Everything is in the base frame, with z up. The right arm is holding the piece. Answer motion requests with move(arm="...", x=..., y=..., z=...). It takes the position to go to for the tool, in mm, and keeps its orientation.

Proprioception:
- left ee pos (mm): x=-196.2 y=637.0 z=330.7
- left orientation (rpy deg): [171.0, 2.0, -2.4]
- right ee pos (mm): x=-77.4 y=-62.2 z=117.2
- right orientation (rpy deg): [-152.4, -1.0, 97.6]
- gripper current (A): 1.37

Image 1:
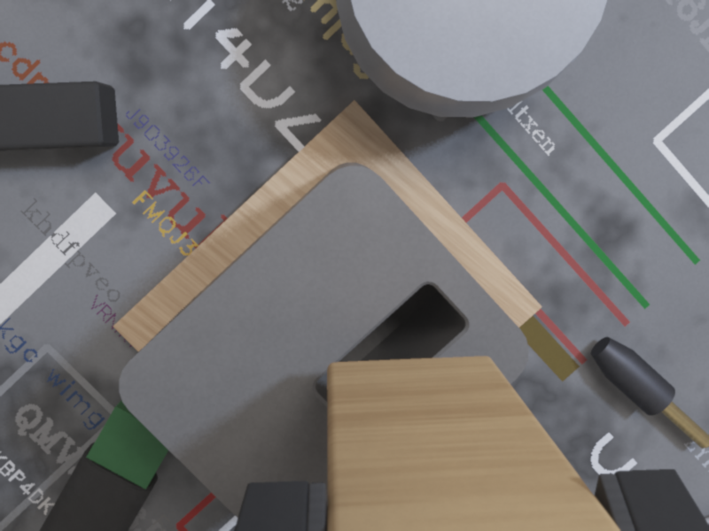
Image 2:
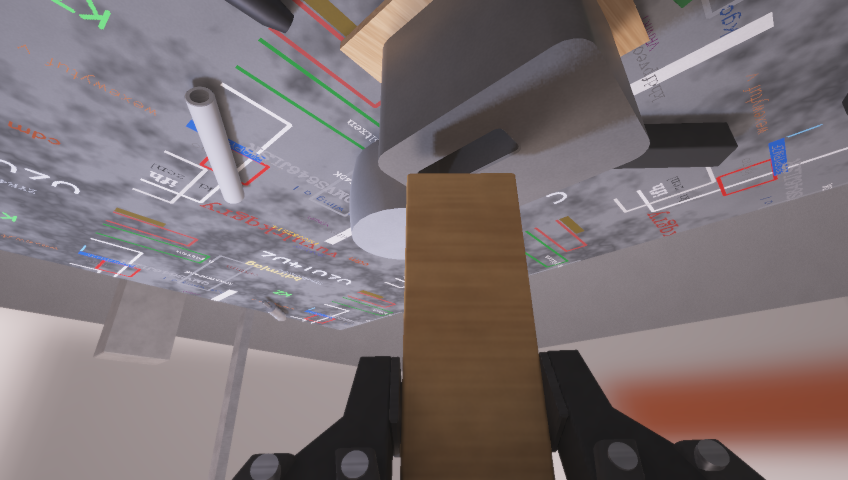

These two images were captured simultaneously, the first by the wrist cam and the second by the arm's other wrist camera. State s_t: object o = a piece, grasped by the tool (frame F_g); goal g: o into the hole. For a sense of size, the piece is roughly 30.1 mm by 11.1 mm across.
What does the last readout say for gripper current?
1.37 A

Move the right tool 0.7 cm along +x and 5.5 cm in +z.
move(arm="right", x=-70.4, y=-62.2, z=172.2)

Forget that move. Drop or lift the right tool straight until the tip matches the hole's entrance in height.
move(arm="right", x=-77.4, y=-62.2, z=106.5)
